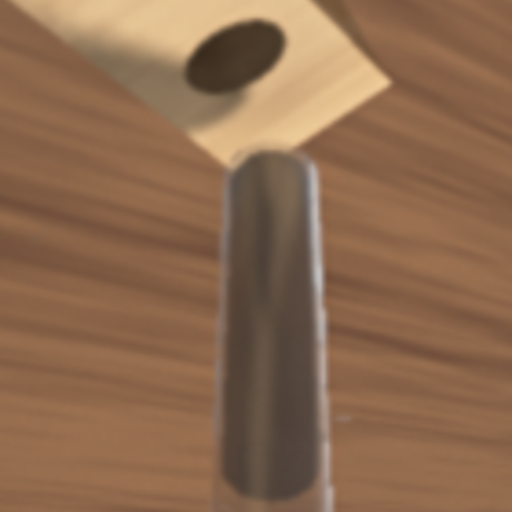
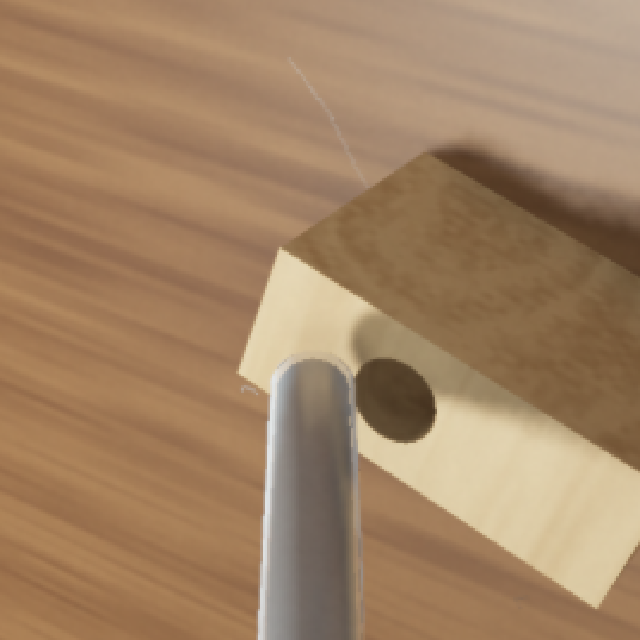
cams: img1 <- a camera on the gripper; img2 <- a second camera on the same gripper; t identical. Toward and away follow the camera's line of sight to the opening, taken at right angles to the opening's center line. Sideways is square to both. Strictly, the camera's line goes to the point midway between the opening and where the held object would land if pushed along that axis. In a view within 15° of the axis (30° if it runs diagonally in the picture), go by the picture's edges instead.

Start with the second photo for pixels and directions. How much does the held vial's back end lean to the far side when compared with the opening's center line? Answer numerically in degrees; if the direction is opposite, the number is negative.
-19
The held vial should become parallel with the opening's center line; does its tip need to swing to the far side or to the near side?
Near side
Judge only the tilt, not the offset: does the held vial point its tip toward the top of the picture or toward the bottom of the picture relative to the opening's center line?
Up
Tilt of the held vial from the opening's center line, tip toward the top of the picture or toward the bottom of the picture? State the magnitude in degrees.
Up, 25°
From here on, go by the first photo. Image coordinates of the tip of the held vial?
x=270, y=176
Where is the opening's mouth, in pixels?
x=235, y=57
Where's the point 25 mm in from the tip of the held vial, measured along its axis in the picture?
x=270, y=296
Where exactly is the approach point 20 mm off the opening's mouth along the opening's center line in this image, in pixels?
x=296, y=180
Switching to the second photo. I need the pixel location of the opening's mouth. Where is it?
x=394, y=401
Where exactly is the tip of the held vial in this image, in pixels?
x=313, y=382
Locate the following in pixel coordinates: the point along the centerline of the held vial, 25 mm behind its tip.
x=312, y=490
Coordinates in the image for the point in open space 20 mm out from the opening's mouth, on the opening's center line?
x=323, y=465
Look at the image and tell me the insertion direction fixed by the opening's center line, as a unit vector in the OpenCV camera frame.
[0.51, -0.44, 0.74]
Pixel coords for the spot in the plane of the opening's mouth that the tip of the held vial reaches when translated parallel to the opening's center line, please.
x=357, y=346
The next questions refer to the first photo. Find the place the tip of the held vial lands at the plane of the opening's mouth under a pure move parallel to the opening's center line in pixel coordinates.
x=235, y=103
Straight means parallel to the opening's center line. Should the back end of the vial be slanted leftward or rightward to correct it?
It should be slanted rightward.
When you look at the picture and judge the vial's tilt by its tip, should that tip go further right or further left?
The tip should go further left.
